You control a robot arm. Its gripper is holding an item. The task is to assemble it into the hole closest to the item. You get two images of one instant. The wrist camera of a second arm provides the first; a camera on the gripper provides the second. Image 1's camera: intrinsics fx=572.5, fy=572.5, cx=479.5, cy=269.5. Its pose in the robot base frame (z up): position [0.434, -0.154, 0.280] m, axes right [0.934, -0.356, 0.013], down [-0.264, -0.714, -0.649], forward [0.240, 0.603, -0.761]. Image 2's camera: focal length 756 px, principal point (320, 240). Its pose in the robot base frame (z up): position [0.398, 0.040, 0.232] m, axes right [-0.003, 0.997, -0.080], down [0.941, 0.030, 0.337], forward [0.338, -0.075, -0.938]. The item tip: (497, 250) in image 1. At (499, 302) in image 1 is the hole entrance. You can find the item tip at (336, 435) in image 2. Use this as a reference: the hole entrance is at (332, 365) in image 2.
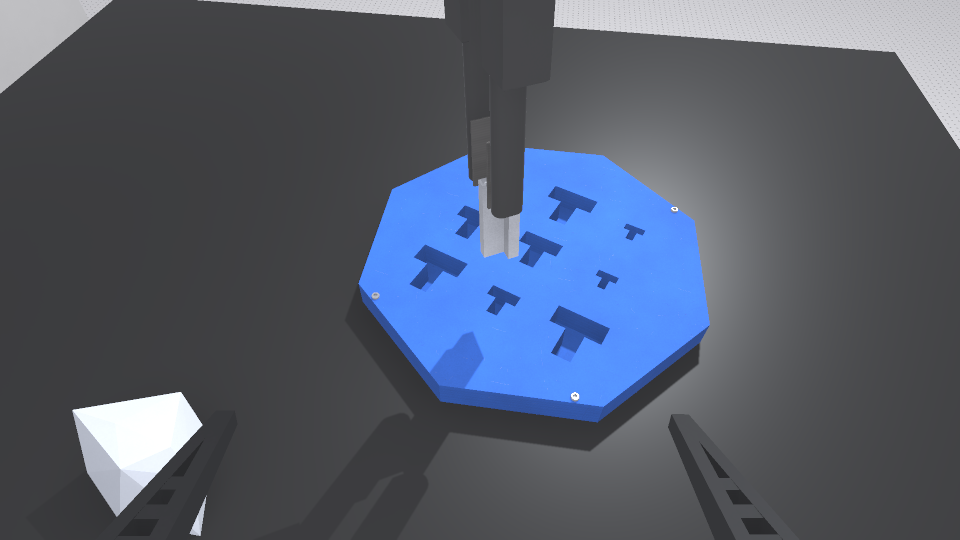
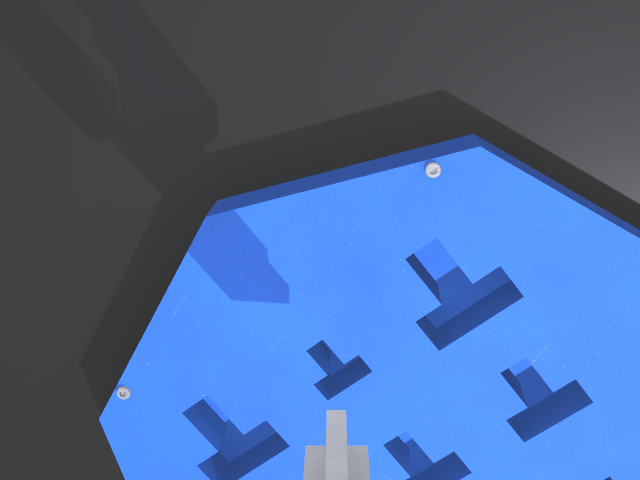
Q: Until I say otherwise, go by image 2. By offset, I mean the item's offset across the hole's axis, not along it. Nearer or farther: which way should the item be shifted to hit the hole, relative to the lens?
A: Farther

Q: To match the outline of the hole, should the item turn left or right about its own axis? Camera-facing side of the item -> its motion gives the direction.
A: Left

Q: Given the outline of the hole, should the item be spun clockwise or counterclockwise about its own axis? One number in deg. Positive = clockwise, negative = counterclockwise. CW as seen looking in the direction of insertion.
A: -38

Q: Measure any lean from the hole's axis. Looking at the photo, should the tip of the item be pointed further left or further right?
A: It should be pointed further right.
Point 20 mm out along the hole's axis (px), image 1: (500, 280)
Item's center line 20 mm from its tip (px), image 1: (497, 222)
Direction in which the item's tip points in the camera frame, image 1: [0.03, 0.69, 0.73]
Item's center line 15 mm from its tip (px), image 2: (336, 469)
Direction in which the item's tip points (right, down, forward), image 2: [0.02, -0.32, 0.95]
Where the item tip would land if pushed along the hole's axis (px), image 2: (344, 362)
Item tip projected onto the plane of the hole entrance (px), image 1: (494, 297)
